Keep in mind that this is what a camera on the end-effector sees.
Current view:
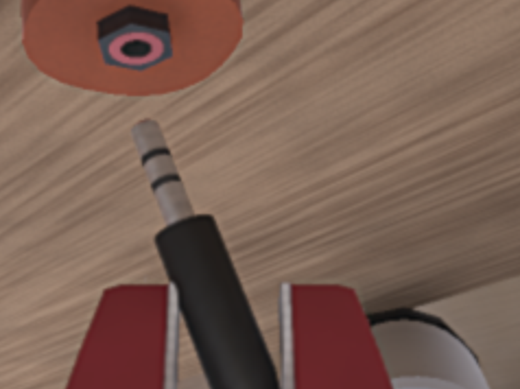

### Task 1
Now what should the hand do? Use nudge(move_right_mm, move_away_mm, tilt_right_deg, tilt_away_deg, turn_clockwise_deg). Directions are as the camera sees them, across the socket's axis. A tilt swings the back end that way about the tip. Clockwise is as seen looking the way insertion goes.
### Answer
nudge(0.0, 0.0, -15, 0, 0)
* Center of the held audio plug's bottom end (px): (143, 125)
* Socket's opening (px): (136, 48)
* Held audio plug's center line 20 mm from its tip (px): (203, 278)
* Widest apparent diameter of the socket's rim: 32 px
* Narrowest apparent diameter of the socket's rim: 19 px
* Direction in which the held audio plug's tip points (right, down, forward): [-0.36, -0.88, 0.32]
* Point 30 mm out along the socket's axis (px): (157, 283)
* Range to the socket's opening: 9.6 cm
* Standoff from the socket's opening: 10.6 mm
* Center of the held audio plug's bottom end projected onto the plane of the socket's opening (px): (136, 48)
